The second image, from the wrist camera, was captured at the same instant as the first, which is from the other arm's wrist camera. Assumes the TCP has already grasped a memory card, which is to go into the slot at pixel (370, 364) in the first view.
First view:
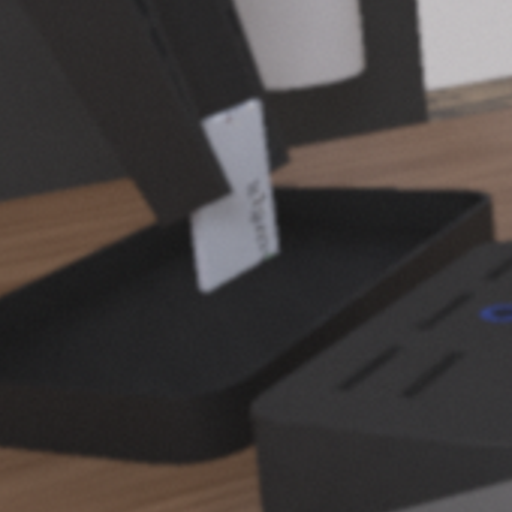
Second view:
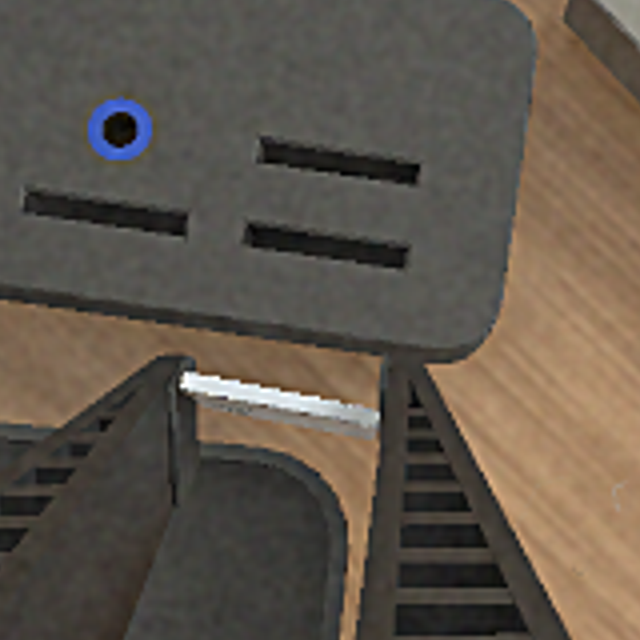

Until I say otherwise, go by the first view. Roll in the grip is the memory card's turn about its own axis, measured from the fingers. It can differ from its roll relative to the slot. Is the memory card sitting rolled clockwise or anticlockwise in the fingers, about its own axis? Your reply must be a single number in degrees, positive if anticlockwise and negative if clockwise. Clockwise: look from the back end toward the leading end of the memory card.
-11
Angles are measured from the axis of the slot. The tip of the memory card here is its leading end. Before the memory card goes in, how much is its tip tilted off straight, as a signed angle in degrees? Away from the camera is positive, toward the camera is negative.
+2°
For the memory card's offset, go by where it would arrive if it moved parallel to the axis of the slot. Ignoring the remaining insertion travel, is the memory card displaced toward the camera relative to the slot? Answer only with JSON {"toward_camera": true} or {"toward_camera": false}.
{"toward_camera": false}
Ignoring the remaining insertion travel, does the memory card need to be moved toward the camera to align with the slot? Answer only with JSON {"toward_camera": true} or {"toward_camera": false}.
{"toward_camera": true}
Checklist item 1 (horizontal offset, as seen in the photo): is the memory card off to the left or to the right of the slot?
Left
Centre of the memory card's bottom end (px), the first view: [240, 270]
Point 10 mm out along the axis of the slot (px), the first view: [366, 314]
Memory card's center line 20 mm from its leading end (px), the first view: [228, 173]
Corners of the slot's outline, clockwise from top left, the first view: [330, 387], [392, 342], [408, 343], [347, 389]
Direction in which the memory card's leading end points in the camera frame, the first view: [0.11, 0.99, 0.12]
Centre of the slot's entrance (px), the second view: [324, 246]
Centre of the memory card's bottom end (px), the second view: [290, 416]
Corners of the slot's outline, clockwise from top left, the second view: [245, 222], [407, 247], [404, 269], [241, 245]
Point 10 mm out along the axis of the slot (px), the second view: [321, 233]
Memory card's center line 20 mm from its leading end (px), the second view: [285, 407]
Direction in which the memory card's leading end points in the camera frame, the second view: [-0.07, 0.15, 0.99]
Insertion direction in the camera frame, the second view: [-0.03, 0.16, 0.99]
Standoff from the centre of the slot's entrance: 17.3 mm
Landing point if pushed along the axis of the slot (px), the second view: [298, 424]
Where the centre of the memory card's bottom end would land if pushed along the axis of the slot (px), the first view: [248, 353]
